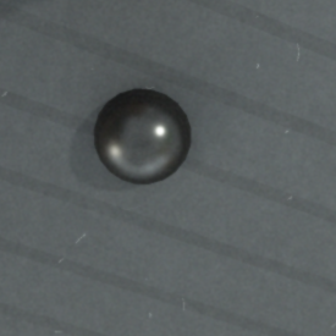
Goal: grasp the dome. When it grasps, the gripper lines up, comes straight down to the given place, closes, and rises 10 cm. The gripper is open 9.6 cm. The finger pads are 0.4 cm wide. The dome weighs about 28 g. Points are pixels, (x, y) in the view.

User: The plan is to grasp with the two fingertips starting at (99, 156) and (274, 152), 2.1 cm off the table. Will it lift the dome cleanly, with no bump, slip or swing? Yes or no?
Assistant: No
